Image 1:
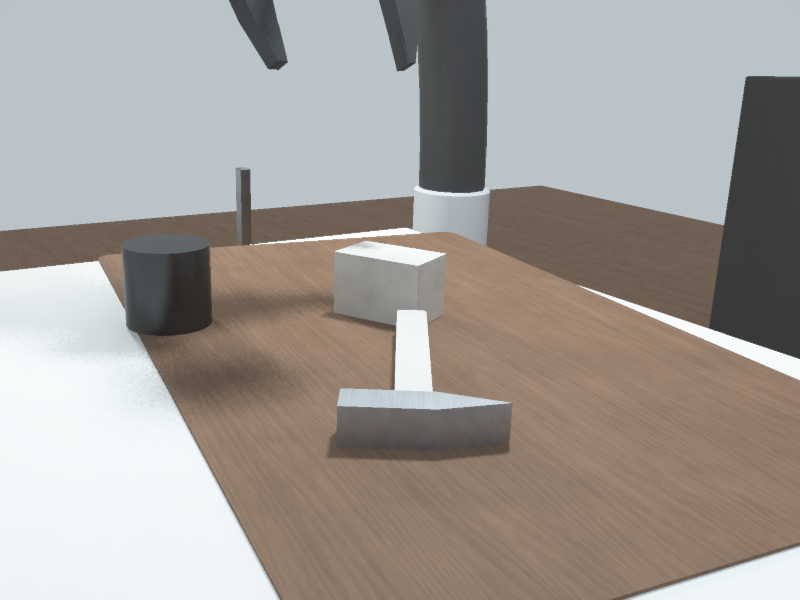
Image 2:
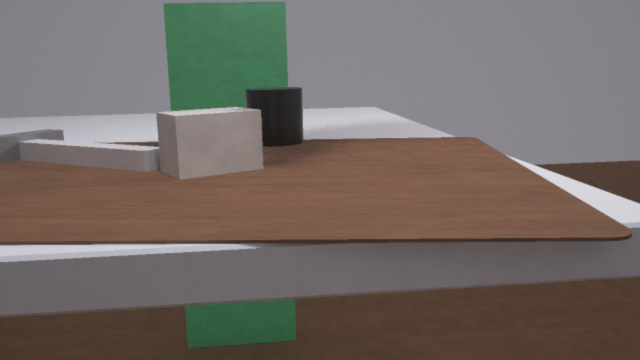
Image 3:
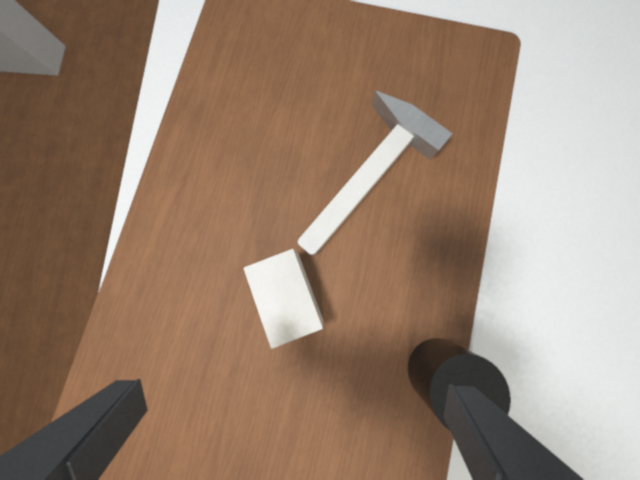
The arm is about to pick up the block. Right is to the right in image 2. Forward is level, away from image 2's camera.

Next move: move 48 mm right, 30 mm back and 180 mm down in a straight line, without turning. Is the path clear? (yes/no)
no
